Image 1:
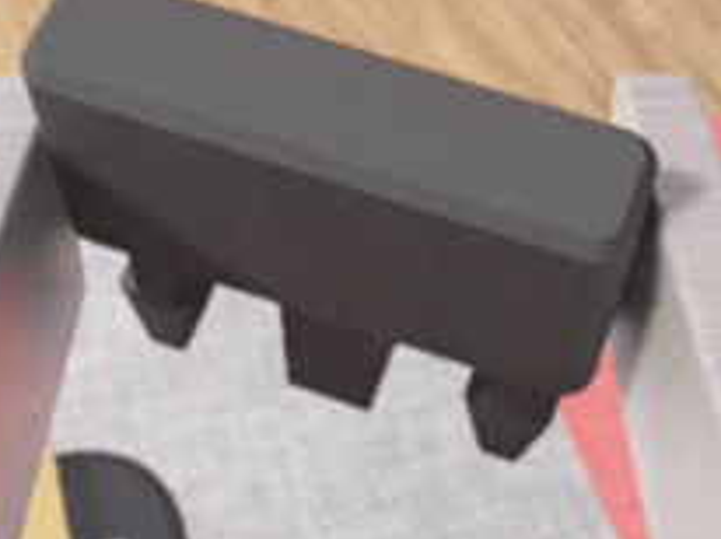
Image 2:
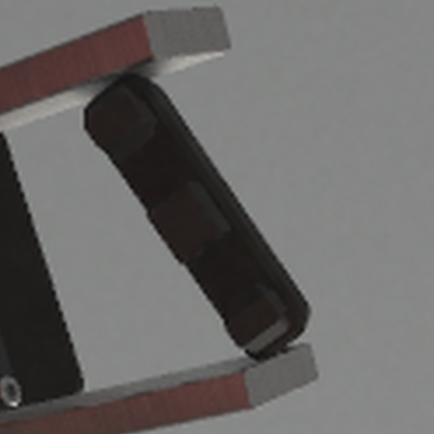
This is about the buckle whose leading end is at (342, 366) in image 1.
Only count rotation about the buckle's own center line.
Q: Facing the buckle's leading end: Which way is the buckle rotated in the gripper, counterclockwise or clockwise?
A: counterclockwise

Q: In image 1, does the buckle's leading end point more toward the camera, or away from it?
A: away

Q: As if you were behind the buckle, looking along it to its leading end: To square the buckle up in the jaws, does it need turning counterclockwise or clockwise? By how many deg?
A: 20.3° counterclockwise

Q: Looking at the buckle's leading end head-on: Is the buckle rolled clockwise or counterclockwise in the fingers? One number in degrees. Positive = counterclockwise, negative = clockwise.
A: 20.3
